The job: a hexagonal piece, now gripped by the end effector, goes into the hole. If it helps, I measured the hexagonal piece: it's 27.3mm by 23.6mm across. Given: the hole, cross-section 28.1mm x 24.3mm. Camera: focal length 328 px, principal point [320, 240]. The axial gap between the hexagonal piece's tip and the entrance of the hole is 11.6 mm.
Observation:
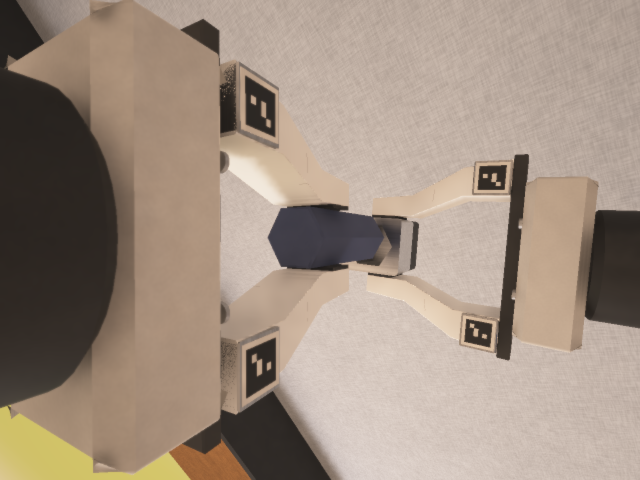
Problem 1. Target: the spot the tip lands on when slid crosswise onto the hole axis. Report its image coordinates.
[362, 245]
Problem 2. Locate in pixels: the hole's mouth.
[369, 244]
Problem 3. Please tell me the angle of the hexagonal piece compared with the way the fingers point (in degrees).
0°
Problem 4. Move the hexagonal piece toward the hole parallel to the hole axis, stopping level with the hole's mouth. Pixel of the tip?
[369, 237]
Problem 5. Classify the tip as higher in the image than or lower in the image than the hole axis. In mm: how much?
Higher, 4.6 mm
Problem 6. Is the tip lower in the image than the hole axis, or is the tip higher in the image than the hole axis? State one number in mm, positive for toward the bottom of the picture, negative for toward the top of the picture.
-4.6
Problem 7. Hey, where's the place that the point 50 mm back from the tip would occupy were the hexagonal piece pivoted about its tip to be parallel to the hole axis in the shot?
[319, 237]
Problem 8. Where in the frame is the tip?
[361, 237]
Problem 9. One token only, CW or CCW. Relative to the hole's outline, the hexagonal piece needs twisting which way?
CW
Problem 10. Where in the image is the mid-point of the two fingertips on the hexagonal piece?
[325, 237]
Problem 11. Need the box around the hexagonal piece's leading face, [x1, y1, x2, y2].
[343, 218, 381, 256]
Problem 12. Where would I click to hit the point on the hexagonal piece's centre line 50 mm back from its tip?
[319, 237]
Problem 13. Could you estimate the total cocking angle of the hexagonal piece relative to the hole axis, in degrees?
0°
